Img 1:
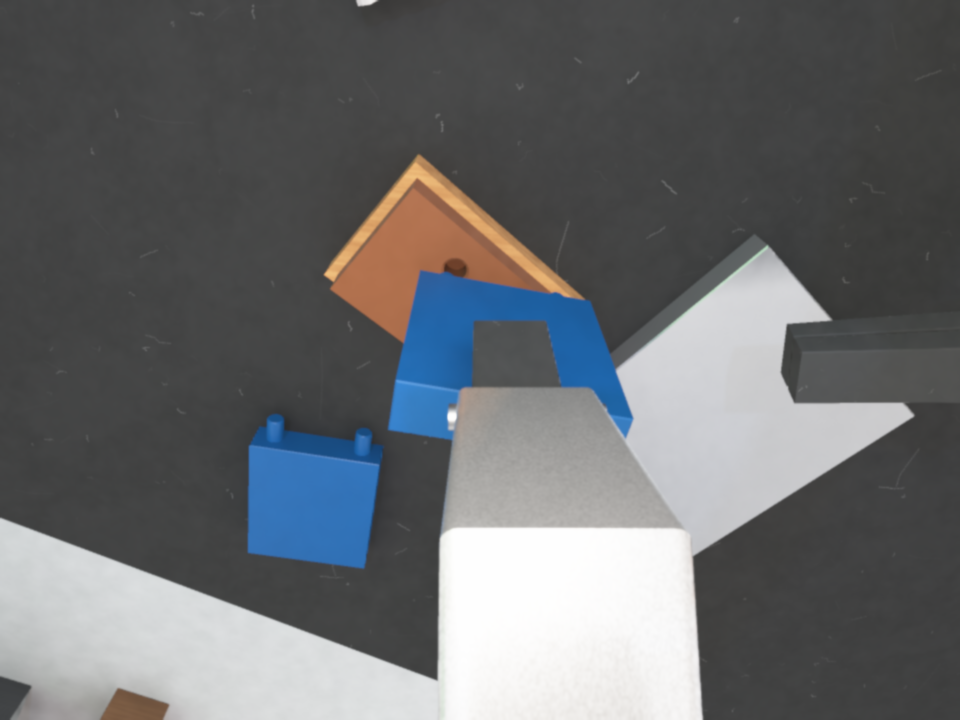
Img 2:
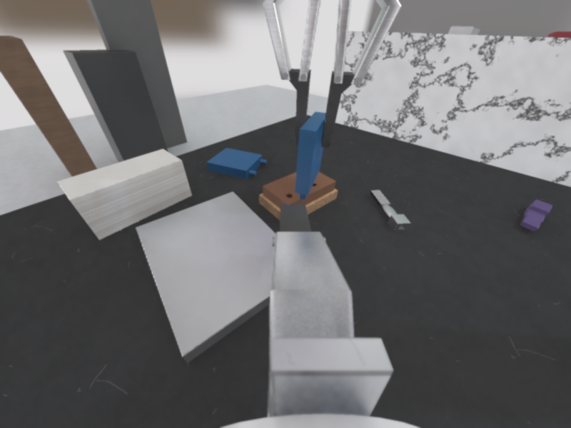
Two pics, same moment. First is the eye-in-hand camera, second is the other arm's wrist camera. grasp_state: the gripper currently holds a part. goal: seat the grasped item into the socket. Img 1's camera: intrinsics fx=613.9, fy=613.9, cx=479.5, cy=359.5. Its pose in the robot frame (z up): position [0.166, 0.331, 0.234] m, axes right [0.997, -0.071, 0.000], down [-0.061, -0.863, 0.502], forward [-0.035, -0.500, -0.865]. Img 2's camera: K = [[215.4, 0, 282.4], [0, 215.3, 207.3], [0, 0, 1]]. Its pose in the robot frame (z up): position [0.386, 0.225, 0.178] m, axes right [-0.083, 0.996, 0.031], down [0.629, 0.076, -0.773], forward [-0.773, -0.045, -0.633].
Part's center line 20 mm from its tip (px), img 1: (502, 315)
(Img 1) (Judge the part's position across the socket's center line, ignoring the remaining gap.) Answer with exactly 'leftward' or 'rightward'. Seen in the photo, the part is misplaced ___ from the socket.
rightward
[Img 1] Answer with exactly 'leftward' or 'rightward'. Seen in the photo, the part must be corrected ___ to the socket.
leftward
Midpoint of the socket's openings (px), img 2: (301, 189)
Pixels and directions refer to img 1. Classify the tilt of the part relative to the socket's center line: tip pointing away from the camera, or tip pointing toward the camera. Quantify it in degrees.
0 degrees
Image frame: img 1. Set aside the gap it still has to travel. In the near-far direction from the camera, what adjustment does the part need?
Move it farther from the camera.
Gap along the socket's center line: 2.4 mm
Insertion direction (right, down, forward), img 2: [-0.03, 0.77, 0.63]
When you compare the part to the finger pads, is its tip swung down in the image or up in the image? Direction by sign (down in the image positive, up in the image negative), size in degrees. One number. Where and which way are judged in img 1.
0
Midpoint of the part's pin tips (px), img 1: (500, 291)
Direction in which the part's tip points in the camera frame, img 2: [-0.03, 0.77, 0.63]
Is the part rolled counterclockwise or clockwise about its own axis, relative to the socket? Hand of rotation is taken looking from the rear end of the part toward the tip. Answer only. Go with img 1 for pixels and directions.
Counterclockwise
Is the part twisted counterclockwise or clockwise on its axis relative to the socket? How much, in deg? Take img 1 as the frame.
Counterclockwise, 30 degrees
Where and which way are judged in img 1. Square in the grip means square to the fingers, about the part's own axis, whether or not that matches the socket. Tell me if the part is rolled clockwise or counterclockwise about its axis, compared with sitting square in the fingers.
Clockwise
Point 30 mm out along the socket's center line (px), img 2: (303, 167)
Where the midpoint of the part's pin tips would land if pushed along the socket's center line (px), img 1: (500, 288)
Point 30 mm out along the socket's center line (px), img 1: (498, 343)
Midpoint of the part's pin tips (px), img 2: (307, 189)
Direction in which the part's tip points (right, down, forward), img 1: [0.00, -0.50, 0.87]
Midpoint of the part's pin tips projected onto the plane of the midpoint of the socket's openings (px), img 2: (306, 190)
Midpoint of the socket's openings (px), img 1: (496, 304)
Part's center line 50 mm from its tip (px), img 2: (311, 150)
